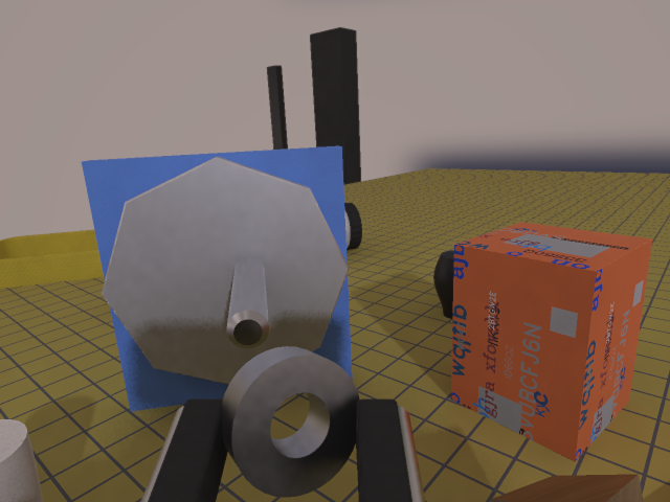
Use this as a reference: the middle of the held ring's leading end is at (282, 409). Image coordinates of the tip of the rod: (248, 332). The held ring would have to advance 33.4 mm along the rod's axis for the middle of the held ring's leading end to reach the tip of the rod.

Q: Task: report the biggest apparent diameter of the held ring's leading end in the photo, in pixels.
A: 133
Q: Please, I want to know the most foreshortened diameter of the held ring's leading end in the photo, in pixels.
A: 113
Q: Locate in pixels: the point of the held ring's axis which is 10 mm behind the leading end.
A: (300, 424)
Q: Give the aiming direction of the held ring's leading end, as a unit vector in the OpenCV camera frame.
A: [-0.45, 0.02, 0.89]
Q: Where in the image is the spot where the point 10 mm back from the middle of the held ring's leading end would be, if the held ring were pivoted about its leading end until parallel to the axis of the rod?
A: (286, 440)
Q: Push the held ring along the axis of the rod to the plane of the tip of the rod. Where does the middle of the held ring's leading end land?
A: (275, 340)
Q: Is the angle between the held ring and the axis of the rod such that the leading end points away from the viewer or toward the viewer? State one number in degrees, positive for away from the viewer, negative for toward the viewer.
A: +15.2
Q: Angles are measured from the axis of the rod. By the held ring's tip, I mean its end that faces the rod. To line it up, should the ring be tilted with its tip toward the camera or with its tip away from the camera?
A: Tilt it 15.2° with its tip toward the camera.
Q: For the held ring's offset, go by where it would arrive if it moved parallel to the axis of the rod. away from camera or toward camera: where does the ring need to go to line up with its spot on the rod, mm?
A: toward camera, 3.0 mm
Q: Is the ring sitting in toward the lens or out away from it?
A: out
